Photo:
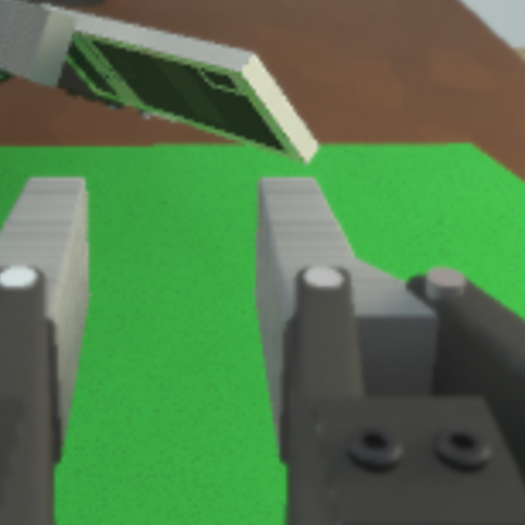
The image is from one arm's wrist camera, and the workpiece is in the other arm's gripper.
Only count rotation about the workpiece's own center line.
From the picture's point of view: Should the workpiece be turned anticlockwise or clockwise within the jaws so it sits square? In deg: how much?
27° anticlockwise
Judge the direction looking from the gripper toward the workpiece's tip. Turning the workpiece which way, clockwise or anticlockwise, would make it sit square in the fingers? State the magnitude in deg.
27° clockwise
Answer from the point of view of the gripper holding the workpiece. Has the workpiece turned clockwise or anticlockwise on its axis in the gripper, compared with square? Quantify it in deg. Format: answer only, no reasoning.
27° anticlockwise
